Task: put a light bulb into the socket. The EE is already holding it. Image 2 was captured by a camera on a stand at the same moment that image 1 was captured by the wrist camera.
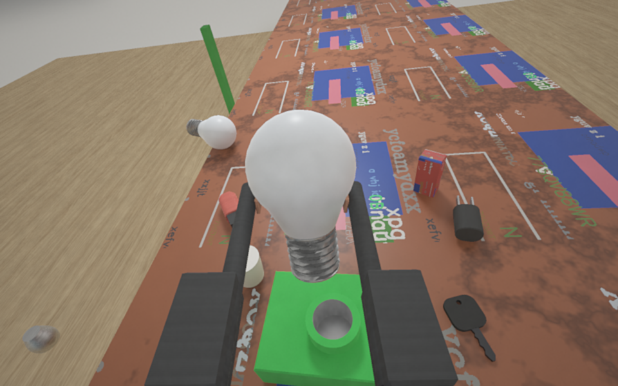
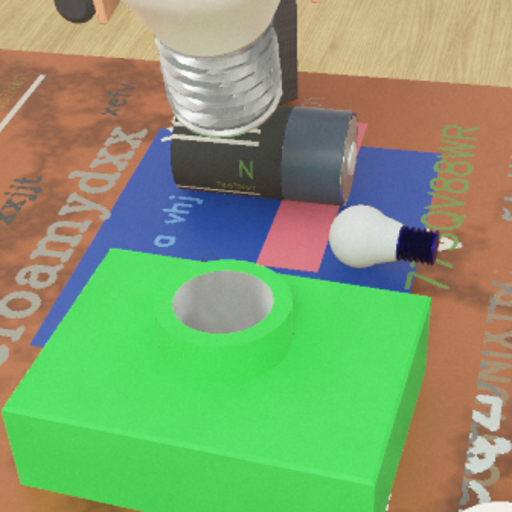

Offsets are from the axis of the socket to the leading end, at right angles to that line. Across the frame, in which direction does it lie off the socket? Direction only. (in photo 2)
right
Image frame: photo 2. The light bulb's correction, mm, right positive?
-4.1 mm
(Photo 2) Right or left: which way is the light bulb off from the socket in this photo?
It's off to the right.
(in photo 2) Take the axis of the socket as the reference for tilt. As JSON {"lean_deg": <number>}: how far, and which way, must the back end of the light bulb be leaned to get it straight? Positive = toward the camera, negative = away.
{"lean_deg": -20}
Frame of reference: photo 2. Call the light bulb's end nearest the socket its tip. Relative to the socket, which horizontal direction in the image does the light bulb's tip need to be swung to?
Left
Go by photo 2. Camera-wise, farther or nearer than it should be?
Nearer
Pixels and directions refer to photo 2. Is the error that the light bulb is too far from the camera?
No
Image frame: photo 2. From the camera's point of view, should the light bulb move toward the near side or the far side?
Toward the far side.
